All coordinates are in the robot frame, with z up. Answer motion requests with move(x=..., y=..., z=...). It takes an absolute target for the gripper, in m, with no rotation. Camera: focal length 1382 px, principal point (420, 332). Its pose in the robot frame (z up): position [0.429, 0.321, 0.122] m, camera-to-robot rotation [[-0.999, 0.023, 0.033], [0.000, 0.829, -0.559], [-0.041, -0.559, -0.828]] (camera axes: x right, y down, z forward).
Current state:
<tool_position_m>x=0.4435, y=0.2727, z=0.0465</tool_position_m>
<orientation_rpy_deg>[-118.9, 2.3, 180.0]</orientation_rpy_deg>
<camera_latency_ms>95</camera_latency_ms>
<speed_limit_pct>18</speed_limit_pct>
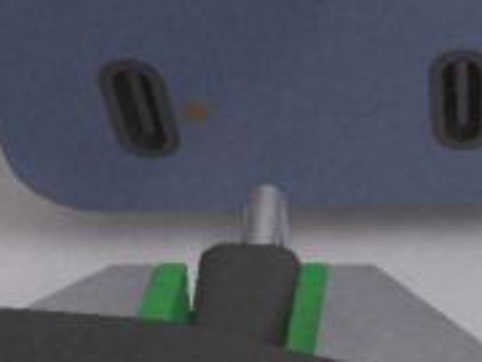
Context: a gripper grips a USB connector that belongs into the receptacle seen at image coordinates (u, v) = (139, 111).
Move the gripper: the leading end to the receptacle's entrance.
move(x=0.4540, y=0.2613, z=0.0457)
